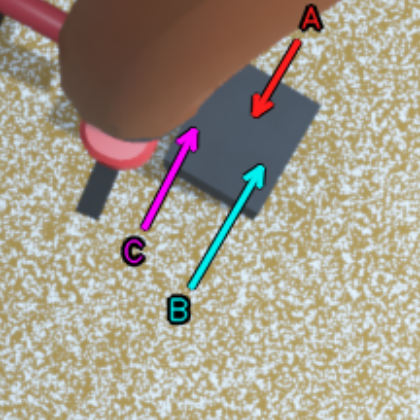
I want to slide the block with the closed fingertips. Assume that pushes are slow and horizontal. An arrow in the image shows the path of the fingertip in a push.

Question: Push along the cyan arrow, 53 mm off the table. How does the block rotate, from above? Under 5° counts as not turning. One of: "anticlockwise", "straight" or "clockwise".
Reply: anticlockwise
